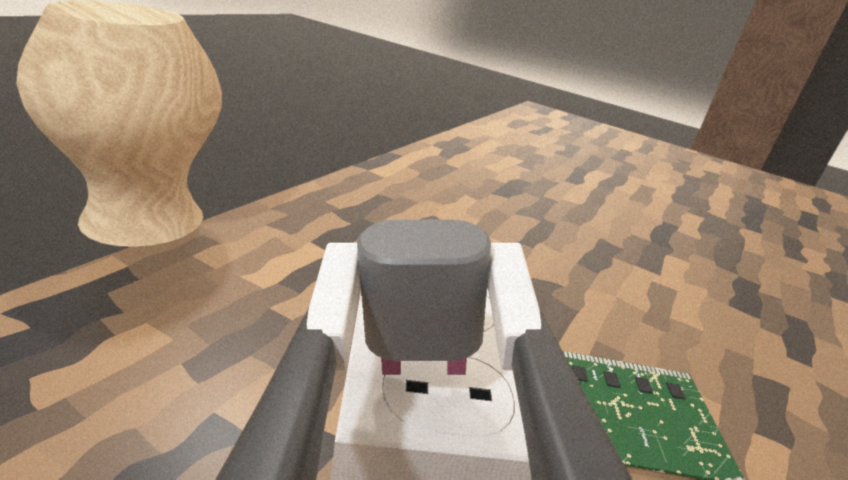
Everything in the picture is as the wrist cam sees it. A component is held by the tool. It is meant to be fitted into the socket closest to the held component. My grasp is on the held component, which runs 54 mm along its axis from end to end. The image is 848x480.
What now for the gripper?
Swing the component's top 8 degrees to the right and 5 degrees away from the viewer, pivoting on its tip. Move the component 9.7 mm to the right and 1.3 mm toward the viewer. Then slide it straight in.
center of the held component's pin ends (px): (423, 371)
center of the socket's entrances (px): (449, 390)
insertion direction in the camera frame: [-0.16, 0.86, 0.49]
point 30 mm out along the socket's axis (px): (466, 322)
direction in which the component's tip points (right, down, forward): [0.00, 0.84, 0.54]
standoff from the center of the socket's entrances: 4.3 mm
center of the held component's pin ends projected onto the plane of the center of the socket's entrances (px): (422, 380)
